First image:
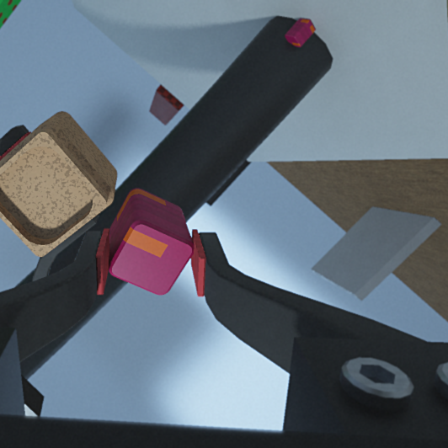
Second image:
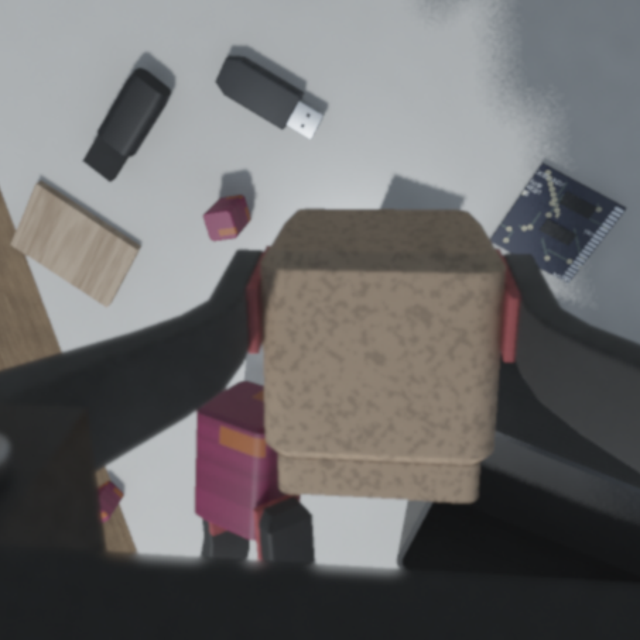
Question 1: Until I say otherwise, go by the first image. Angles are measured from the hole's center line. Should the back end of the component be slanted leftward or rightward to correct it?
It should be slanted leftward.

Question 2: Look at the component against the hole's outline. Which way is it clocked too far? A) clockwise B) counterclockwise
B

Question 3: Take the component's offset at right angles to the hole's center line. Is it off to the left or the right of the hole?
right

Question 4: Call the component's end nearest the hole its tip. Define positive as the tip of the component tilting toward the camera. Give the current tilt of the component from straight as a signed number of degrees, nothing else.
2.5

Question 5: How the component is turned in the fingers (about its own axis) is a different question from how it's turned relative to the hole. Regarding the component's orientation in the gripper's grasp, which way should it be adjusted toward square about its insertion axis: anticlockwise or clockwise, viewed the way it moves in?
Anticlockwise

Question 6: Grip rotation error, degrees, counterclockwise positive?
-27.8°
